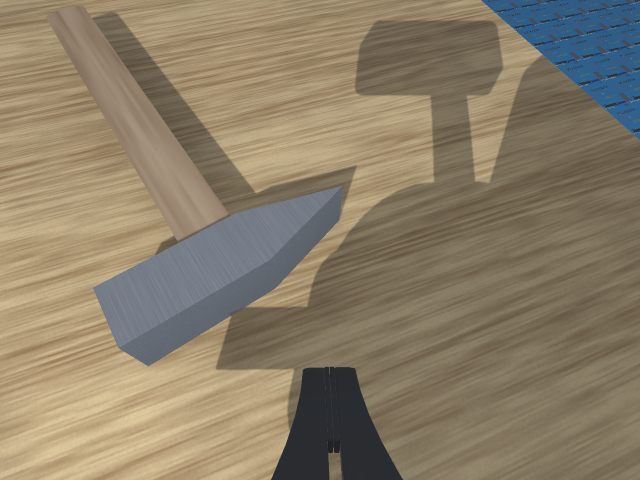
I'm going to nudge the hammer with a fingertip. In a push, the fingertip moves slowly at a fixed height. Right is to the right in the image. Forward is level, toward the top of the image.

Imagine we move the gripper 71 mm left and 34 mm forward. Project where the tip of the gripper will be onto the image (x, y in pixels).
[106, 261]

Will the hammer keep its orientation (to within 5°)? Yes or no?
No

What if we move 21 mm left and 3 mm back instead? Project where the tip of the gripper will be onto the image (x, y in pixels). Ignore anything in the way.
[250, 383]
